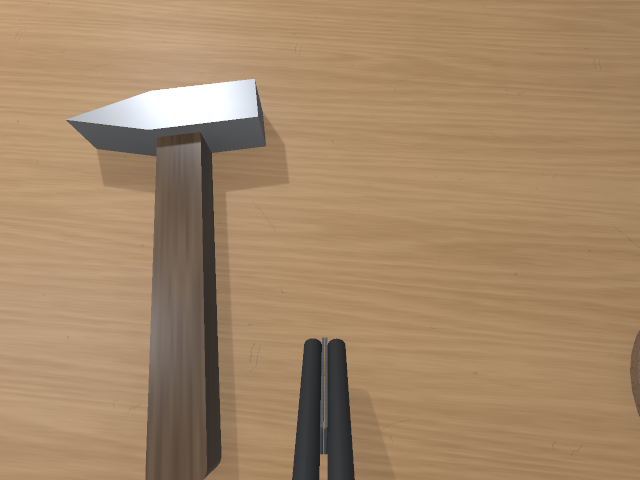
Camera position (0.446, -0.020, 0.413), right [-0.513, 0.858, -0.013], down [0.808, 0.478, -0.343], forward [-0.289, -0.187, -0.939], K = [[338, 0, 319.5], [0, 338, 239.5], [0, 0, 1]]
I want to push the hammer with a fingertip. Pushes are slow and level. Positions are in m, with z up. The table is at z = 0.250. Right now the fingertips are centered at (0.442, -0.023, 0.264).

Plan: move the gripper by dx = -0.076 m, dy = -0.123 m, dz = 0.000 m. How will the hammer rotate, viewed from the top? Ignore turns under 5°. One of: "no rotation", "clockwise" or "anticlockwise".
anticlockwise
